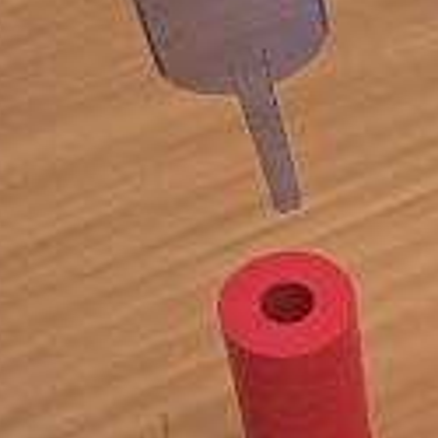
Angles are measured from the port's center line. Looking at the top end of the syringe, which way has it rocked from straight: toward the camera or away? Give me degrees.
Away from the camera, 4°

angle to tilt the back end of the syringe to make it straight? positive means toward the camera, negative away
+4°

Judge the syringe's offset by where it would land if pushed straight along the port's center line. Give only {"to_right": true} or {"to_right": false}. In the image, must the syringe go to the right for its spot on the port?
{"to_right": false}

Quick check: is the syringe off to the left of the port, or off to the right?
It's off to the right.

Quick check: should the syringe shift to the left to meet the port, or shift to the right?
It should shift to the left.

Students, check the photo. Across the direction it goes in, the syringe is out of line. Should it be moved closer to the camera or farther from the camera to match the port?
Farther

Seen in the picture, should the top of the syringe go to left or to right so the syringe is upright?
right

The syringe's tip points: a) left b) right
b

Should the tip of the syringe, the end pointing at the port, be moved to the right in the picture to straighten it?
No
